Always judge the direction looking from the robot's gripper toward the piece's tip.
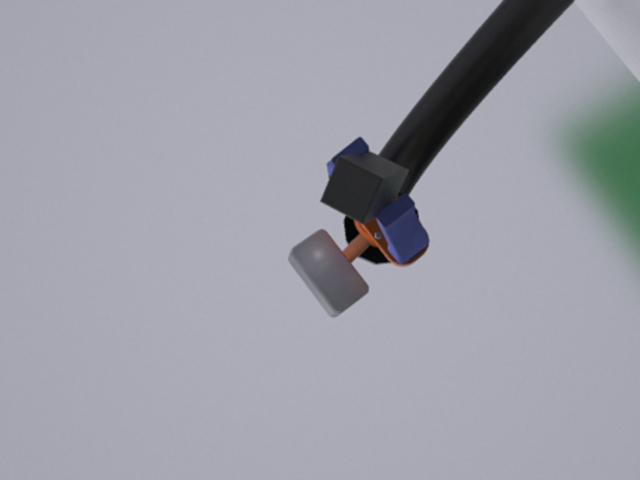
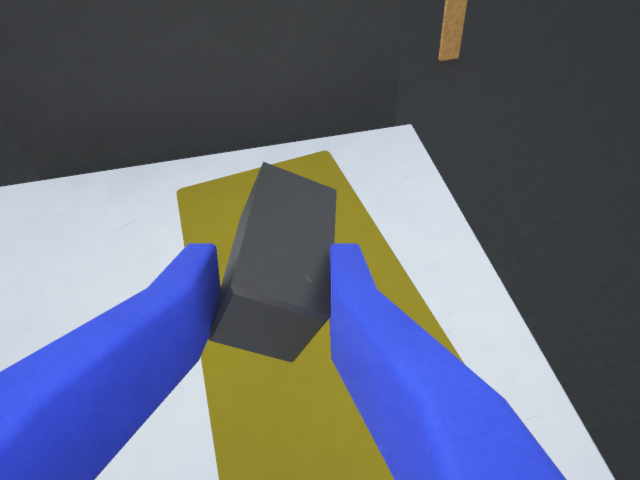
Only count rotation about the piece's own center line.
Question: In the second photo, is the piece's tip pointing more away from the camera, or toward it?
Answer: away

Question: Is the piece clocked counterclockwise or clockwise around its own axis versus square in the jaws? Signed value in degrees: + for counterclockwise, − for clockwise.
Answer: -24
